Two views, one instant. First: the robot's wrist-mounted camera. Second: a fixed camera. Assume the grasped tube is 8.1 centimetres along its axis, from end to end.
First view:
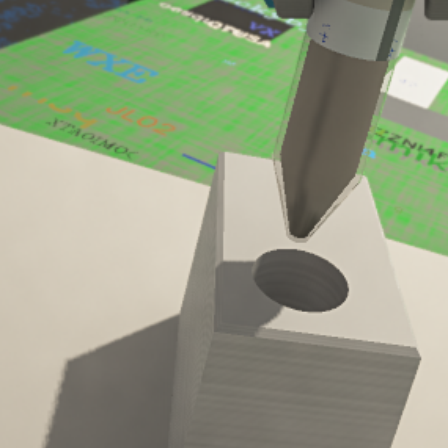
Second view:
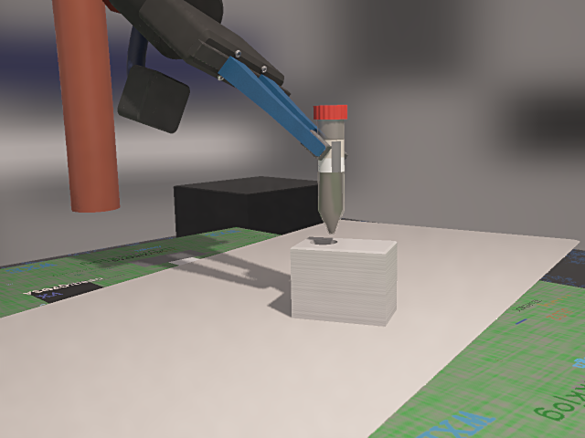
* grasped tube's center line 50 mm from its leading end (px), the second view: [330, 155]
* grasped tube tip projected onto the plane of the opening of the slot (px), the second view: [331, 241]
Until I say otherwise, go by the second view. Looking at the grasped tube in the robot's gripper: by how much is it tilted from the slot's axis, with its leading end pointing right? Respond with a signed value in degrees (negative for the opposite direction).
0
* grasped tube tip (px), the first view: [297, 236]
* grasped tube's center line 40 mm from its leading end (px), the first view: [352, 41]
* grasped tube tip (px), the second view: [331, 233]
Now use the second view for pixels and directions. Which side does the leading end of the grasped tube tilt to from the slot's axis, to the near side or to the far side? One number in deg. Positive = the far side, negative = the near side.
0
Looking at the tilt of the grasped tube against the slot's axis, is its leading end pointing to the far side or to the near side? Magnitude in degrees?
0 degrees
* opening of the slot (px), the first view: [300, 278]
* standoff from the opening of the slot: 5.5 mm
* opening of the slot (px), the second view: [323, 242]
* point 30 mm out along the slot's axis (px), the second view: [323, 195]
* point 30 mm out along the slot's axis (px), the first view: [342, 134]
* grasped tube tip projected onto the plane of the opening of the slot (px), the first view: [290, 261]
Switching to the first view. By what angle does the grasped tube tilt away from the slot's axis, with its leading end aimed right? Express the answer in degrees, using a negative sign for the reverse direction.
0
